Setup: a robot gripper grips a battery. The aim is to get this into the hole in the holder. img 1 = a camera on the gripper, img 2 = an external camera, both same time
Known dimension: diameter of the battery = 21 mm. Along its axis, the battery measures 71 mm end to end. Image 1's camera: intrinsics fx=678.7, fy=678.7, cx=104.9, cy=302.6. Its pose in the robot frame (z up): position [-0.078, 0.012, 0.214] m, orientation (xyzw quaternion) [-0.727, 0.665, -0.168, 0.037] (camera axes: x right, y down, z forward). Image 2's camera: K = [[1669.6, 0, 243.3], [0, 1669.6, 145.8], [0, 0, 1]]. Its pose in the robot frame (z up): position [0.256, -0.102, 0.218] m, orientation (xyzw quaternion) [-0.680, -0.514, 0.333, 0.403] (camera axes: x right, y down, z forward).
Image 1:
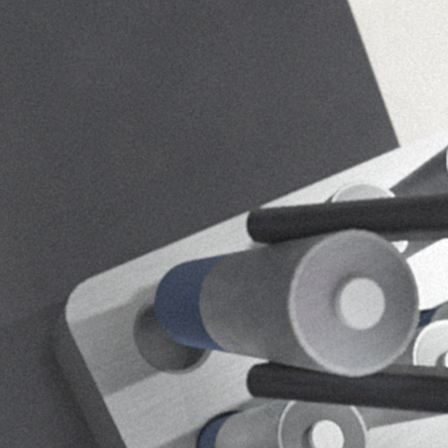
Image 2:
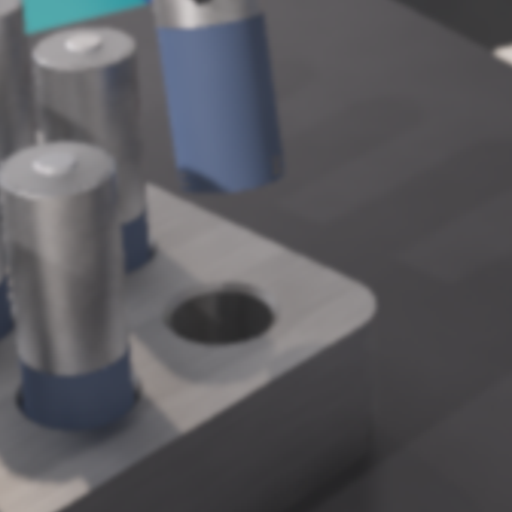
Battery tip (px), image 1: (195, 303)
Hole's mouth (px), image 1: (174, 332)
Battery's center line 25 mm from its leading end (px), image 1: (234, 303)
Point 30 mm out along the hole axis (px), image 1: (210, 303)
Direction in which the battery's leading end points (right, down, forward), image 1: [-0.20, 0.00, 0.98]
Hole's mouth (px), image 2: (221, 312)
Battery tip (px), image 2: (233, 181)
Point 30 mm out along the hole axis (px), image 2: (215, 183)
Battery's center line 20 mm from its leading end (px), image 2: (219, 82)
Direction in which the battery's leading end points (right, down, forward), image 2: [0.13, 0.97, 0.20]
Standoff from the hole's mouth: 29.9 mm
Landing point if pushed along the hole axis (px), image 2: (239, 309)
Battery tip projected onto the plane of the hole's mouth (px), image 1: (161, 332)
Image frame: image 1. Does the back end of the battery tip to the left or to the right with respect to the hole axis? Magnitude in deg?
0.8° right
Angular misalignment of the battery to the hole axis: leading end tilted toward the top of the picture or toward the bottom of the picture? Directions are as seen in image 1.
Up
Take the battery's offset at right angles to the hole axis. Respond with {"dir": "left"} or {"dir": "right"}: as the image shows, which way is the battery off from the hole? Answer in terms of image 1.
{"dir": "left"}
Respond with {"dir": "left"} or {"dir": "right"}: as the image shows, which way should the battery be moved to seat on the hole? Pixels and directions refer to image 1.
{"dir": "right"}
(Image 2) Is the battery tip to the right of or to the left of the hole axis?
Right
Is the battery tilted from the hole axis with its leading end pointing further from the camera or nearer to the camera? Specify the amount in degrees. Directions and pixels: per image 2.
15.3° nearer
